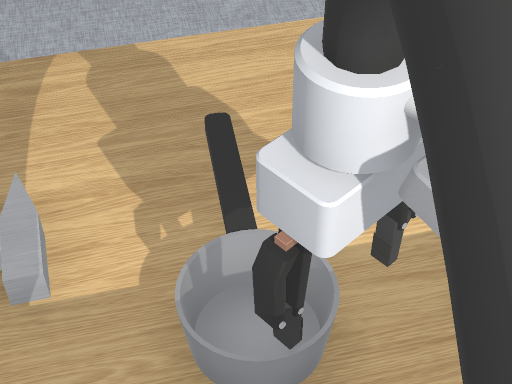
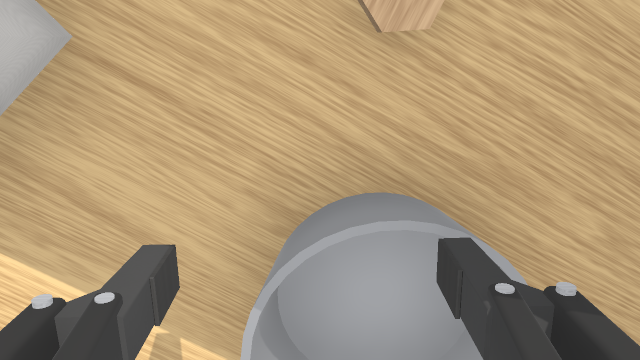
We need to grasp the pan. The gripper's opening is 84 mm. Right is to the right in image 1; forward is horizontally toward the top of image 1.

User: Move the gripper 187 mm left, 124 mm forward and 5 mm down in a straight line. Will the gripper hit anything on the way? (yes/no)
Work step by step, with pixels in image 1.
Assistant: Path of the gripper's tip: (337, 295) to (83, 172)
Height above the table: 63 mm to 58 mm
Nothing is in the way.
Answer: no
